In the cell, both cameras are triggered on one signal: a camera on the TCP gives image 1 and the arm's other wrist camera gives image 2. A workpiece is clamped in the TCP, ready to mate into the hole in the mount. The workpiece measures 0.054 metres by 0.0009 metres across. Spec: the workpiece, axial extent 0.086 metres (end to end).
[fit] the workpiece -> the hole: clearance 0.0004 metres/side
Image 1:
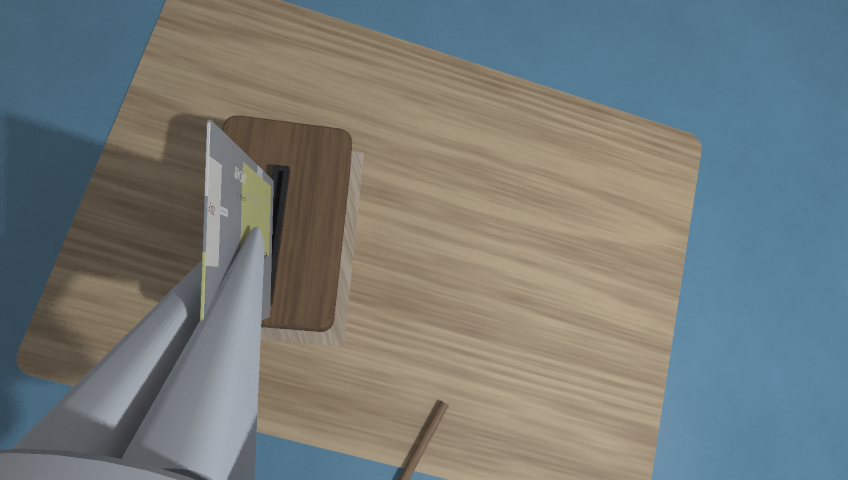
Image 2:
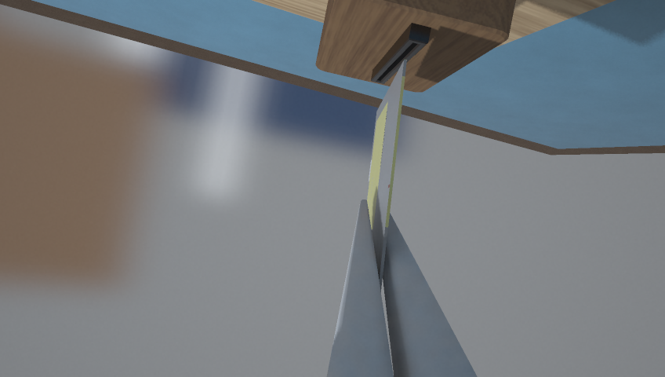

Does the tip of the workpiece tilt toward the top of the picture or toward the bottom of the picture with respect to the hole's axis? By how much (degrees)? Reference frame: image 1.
Up, 7°
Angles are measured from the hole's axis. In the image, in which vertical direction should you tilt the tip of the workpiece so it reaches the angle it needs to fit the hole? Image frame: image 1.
Down
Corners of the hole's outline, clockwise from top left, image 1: [278, 171], [282, 172], [265, 296], [261, 295]
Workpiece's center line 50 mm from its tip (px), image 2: [373, 224]
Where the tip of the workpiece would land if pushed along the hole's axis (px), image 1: [274, 253]
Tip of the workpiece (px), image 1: [270, 248]
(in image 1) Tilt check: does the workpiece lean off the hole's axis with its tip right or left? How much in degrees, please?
Right, 3°
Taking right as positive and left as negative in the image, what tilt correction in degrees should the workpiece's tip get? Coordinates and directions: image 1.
-3°
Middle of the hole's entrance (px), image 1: [272, 232]
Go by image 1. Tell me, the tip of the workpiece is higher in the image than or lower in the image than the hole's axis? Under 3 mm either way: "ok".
Lower
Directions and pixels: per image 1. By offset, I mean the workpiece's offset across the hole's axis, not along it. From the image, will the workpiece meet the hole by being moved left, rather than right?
Yes
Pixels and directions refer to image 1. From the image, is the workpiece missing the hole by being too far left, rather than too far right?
No
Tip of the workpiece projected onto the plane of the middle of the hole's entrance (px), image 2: [395, 58]
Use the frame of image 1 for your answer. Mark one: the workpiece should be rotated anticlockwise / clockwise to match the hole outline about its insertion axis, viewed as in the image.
clockwise
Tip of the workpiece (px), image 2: [389, 89]
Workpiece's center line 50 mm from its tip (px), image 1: [240, 239]
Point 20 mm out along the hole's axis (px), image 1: [266, 222]
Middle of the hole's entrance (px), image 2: [394, 65]
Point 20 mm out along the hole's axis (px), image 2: [384, 116]
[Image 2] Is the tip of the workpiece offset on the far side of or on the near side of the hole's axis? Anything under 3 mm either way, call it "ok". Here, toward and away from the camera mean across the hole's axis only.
Near side
